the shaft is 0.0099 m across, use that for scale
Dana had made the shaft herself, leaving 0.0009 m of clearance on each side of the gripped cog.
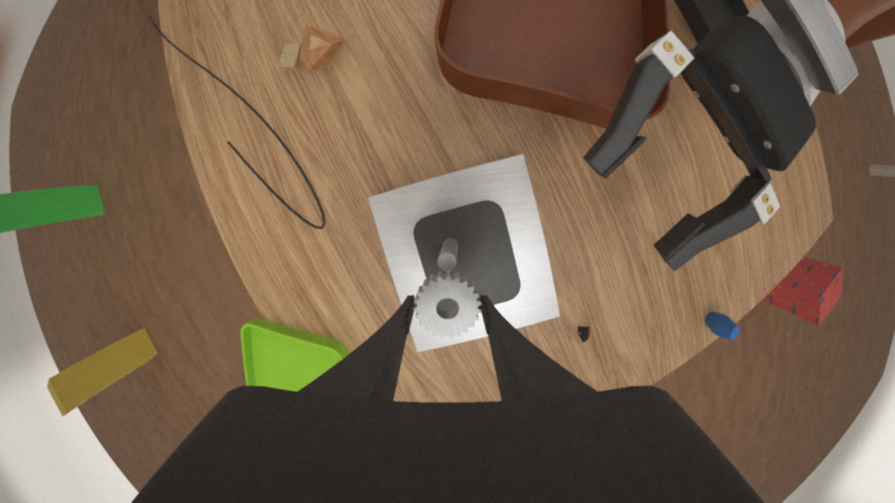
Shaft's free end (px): [446, 261]
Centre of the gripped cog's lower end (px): [447, 301]
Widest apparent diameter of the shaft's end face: 19 px
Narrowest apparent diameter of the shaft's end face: 18 px
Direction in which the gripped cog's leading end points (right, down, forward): [0.00, -0.21, 0.98]
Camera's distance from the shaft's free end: 16.7 cm
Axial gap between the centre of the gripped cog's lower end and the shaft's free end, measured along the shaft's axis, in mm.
Unclear from nearly end-on: probably 0 to 16 mm. A side view would help.
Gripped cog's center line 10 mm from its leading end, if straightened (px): [446, 307]
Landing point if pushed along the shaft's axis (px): [447, 300]
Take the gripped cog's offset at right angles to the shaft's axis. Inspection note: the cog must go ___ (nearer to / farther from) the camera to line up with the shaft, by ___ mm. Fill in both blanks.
Nearer to, 20.9 mm
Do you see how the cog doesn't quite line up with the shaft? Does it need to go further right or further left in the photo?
It needs to go further left.
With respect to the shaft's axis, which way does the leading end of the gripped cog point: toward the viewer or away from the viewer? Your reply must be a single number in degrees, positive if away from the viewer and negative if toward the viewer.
-2
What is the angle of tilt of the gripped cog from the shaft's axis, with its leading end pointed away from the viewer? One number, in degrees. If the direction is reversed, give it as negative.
-2
